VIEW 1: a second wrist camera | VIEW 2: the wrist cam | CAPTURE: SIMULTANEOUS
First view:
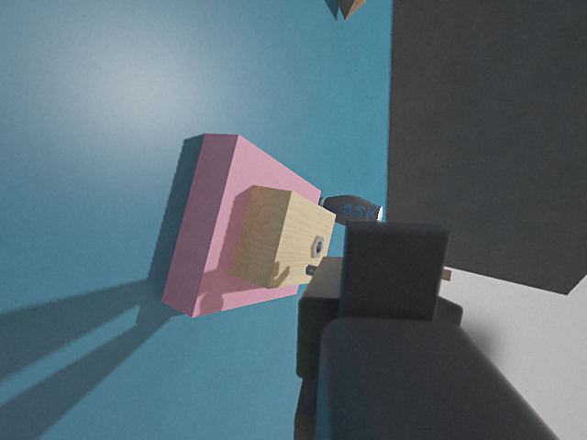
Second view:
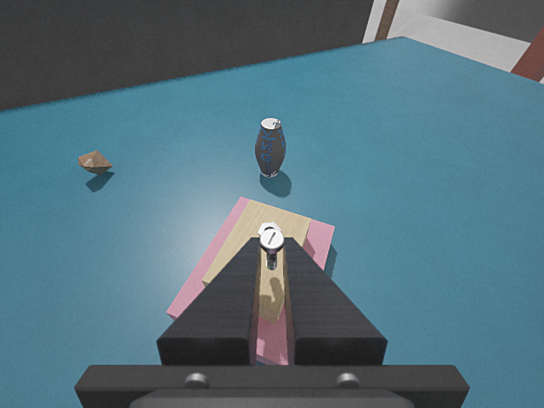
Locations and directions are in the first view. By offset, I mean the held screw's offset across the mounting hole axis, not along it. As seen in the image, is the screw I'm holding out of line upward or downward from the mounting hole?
downward

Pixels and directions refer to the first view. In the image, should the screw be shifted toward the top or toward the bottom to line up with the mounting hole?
Toward the top

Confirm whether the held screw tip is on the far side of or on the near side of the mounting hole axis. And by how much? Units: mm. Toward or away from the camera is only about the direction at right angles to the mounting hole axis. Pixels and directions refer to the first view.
near side, 25.0 mm

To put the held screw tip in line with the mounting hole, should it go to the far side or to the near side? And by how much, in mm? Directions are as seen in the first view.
far side, 25.0 mm
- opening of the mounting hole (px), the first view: x=318, y=247
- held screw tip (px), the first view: x=307, y=269
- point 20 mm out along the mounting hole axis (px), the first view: x=350, y=255
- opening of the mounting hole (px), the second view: x=269, y=230
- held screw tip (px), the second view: x=272, y=265
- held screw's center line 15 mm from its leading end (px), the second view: x=272, y=252
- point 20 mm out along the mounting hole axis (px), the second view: x=270, y=211
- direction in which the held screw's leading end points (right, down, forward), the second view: [0.00, 0.65, 0.76]
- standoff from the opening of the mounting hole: 7.0 mm
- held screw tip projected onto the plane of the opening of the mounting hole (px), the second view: x=271, y=271
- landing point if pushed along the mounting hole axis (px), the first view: x=295, y=265

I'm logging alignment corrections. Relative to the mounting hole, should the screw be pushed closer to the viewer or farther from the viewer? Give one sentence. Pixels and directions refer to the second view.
It should be pushed farther from the viewer.

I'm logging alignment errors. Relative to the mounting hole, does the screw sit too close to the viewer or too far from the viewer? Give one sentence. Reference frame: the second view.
It sits too close to the viewer.
